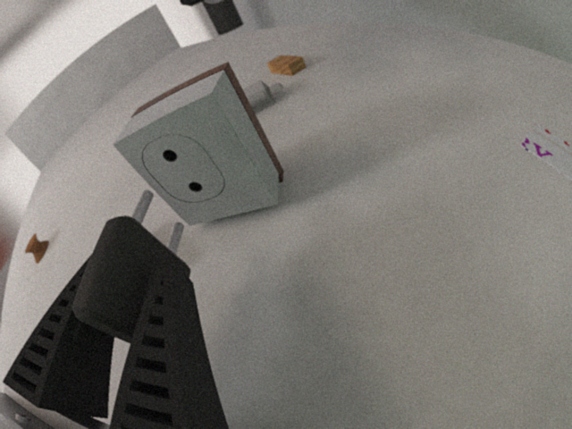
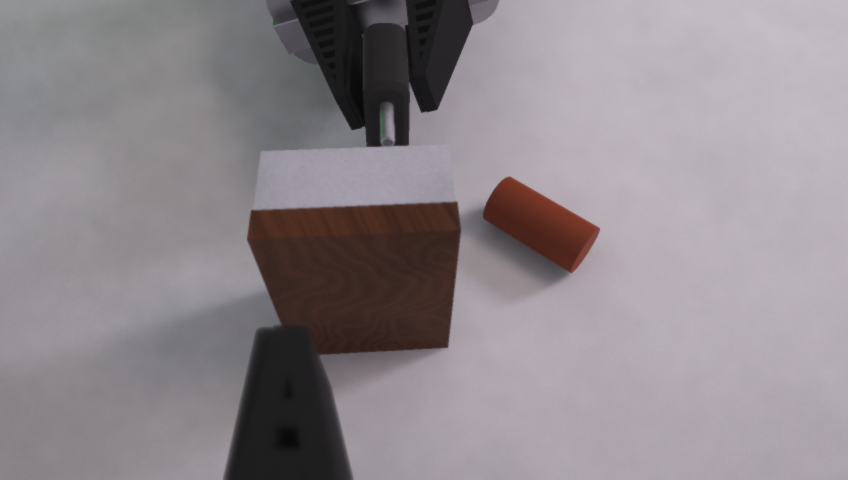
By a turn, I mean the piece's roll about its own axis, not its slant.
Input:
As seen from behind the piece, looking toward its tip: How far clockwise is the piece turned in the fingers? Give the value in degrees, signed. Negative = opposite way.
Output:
-17.3

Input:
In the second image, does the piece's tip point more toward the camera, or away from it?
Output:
toward

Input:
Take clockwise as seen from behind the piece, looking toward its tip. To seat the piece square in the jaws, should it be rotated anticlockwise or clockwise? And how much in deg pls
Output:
17.3° clockwise

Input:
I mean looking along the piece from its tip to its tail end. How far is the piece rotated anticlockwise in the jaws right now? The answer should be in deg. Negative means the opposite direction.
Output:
-17.3
